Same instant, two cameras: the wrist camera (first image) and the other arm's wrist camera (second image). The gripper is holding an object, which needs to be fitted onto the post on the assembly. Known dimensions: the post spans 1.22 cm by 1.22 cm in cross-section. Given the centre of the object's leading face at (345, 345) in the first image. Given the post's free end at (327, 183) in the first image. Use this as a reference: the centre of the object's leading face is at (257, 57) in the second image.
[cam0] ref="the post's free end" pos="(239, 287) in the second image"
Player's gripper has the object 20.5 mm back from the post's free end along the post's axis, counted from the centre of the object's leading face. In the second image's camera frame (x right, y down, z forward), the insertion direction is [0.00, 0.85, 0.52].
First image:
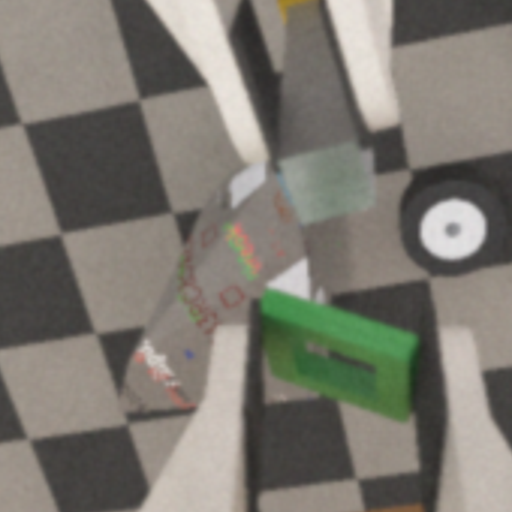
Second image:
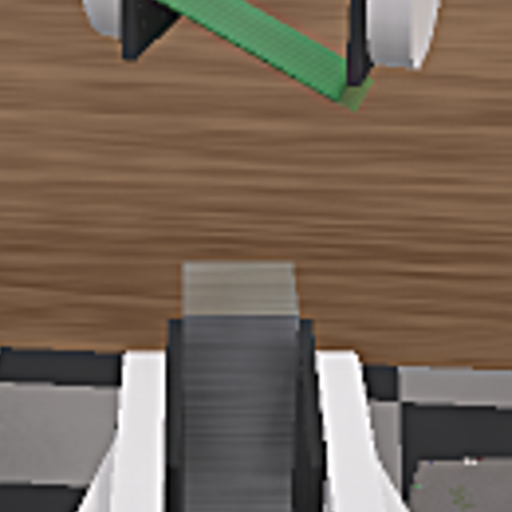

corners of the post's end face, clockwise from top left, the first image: (277, 161), (355, 139), (376, 205), (302, 225)
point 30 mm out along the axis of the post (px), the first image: (329, 303)
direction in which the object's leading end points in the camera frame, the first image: [0.40, -0.84, 0.37]
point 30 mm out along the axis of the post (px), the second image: (244, 18)
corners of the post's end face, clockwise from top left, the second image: (183, 261), (292, 261), (298, 315), (182, 315)
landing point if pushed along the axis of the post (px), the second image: (253, 225)
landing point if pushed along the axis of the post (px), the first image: (342, 264)
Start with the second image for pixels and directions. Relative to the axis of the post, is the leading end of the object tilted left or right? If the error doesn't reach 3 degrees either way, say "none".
left
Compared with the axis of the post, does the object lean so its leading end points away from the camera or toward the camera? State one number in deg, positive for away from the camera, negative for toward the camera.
-19
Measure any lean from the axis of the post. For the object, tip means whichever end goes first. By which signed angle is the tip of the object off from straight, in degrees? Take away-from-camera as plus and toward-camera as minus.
-19°
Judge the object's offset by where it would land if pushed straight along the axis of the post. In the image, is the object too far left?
No
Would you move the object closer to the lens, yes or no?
Yes
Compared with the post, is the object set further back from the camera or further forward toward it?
Further back
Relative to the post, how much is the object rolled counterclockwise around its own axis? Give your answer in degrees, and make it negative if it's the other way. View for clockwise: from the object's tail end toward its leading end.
-18
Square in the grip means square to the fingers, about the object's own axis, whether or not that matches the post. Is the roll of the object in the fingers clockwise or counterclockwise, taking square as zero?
counterclockwise
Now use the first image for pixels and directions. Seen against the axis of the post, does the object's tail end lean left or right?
left
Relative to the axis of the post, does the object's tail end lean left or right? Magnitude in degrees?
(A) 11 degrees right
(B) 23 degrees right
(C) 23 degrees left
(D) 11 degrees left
C
